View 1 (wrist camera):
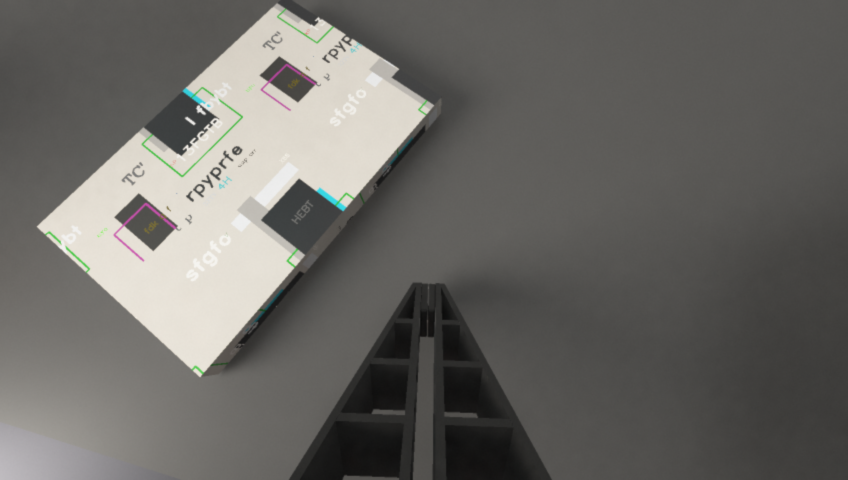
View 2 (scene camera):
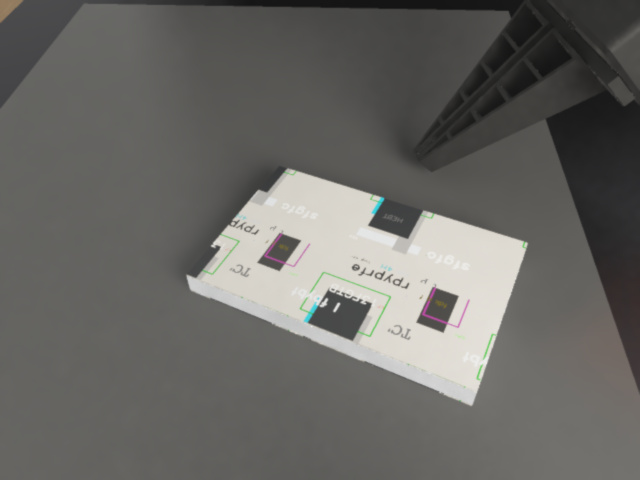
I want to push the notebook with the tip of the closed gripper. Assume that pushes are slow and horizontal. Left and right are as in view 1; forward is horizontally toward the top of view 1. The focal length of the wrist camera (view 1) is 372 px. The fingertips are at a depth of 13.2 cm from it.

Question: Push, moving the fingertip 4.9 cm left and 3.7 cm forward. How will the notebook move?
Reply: It slides along with almost no turn.

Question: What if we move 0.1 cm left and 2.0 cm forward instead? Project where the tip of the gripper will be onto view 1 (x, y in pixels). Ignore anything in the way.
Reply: (424, 243)
